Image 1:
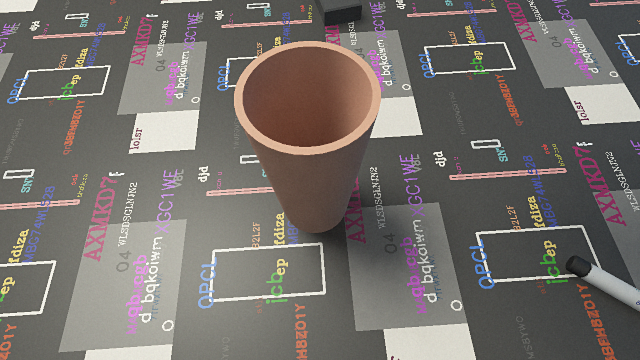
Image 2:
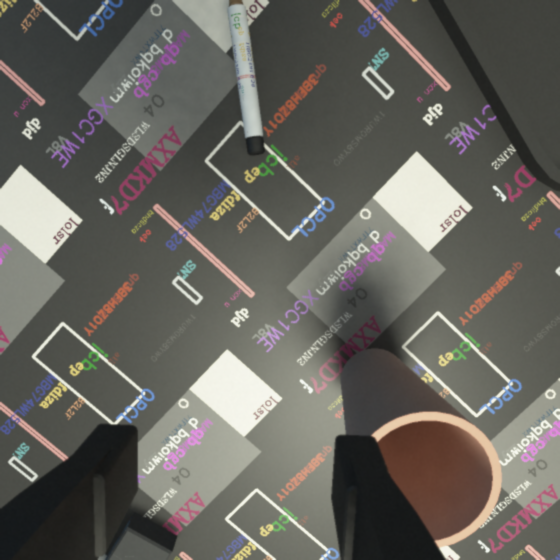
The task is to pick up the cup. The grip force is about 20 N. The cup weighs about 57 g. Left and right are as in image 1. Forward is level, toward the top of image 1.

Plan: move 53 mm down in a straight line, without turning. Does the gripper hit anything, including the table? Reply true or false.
false
